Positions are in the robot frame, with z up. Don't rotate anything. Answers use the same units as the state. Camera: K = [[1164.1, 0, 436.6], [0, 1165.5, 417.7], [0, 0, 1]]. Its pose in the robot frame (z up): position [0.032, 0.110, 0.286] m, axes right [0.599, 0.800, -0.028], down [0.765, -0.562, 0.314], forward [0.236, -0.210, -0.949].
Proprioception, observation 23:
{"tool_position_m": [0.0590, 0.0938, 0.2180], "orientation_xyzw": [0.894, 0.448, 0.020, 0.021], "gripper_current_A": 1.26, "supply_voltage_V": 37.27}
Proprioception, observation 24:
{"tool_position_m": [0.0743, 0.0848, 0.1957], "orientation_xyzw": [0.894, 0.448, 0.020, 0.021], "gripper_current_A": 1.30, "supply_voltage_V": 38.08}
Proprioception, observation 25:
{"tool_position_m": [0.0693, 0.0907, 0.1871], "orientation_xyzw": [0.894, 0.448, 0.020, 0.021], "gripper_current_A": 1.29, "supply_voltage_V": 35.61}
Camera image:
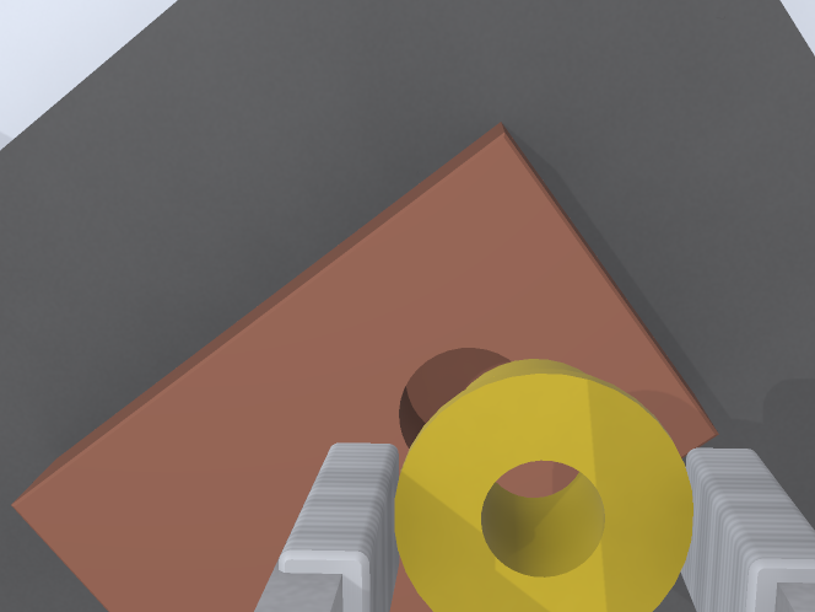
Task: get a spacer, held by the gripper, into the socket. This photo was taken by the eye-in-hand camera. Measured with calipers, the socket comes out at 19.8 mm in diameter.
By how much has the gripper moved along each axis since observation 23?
[0.0103, -0.0031, -0.0309]
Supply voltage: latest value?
35.61 V
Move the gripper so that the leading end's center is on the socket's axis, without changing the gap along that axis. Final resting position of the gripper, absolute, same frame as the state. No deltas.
[0.0732, 0.0793, 0.1871]
